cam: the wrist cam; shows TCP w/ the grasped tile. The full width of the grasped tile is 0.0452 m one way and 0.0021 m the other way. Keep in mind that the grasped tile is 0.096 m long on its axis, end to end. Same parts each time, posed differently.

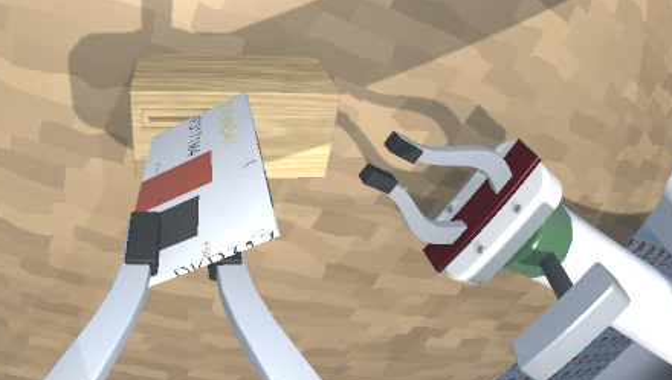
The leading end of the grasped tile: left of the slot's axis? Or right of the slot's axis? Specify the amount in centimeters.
right, 0.17 cm
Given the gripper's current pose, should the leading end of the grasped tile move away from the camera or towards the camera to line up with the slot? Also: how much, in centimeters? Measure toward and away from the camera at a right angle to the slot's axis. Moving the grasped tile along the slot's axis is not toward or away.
away, 1.43 cm
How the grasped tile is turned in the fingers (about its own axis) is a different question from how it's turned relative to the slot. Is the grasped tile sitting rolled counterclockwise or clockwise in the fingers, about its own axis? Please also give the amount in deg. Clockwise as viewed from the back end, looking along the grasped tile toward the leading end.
counterclockwise, 29°
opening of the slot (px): (195, 119)

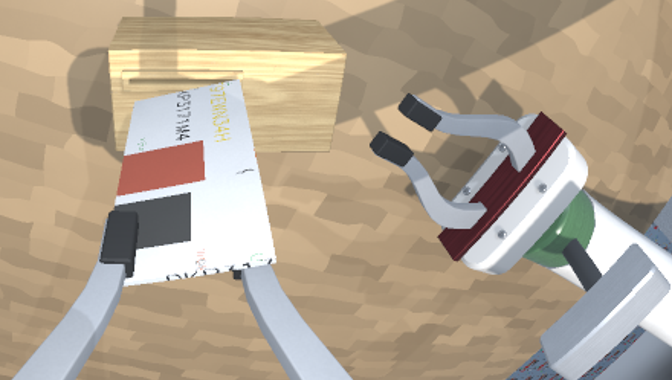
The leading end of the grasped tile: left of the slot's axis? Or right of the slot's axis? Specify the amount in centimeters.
right, 0.19 cm
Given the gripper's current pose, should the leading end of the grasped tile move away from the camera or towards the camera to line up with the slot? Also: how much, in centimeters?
towards, 0.17 cm
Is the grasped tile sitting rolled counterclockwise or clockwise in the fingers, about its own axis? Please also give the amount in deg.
counterclockwise, 14°
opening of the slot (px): (182, 81)

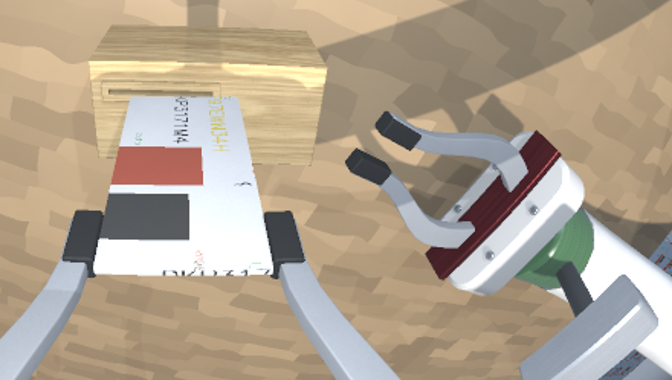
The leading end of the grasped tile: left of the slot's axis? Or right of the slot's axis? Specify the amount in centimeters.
right, 1.05 cm
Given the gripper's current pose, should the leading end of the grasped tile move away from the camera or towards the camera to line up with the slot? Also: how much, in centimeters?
away, 0.26 cm
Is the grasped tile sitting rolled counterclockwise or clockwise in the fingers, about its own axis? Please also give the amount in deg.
0°
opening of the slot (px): (160, 93)

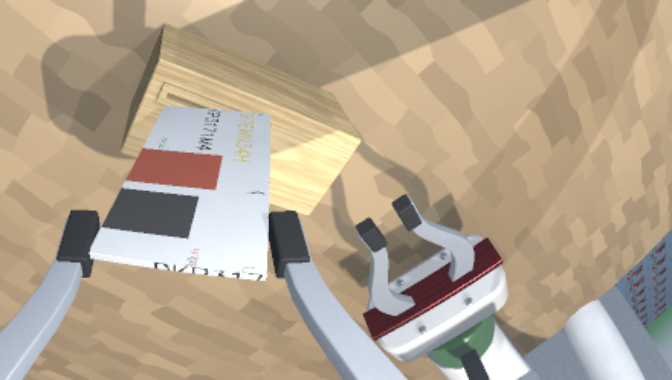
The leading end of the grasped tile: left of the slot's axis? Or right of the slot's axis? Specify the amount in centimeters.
right, 0.08 cm
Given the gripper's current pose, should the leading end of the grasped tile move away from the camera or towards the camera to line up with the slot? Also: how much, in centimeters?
away, 0.35 cm
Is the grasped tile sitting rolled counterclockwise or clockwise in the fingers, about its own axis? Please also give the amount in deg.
0°
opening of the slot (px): (215, 113)

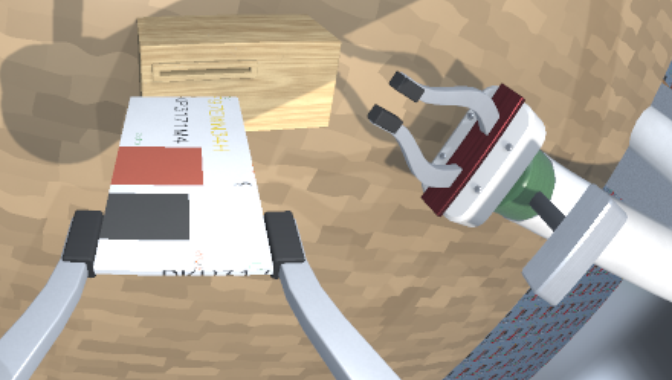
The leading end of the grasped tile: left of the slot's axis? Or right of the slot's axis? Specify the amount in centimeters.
left, 1.35 cm
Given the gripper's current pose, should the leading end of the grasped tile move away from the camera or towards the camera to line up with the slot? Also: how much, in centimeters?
away, 0.68 cm
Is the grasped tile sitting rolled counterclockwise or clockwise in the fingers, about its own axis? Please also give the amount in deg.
0°
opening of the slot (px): (206, 71)

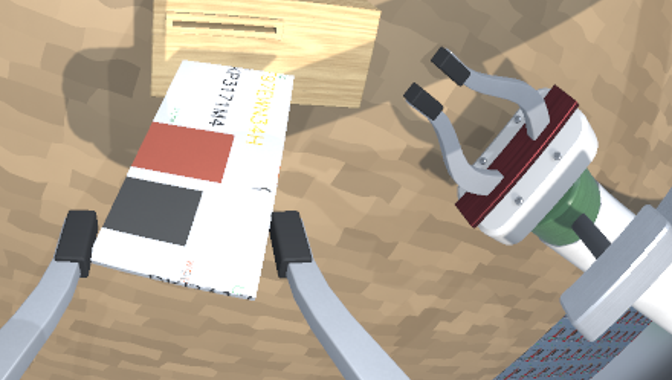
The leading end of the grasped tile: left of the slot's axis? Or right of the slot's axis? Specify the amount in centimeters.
right, 0.05 cm
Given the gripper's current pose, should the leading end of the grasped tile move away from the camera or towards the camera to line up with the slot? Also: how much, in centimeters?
towards, 1.10 cm
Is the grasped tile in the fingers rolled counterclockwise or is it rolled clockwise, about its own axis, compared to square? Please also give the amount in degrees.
counterclockwise, 2°
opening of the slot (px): (225, 26)

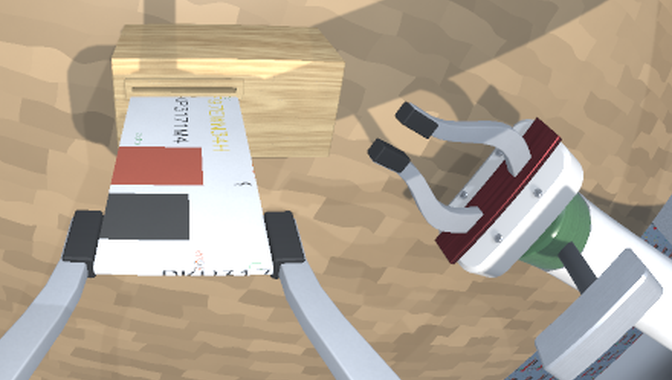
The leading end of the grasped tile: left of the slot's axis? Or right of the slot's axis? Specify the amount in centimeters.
0.00 cm
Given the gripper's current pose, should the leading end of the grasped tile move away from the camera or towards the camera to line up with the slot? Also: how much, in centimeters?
0.00 cm
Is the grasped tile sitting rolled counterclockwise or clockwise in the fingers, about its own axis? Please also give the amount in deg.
0°
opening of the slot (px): (184, 89)
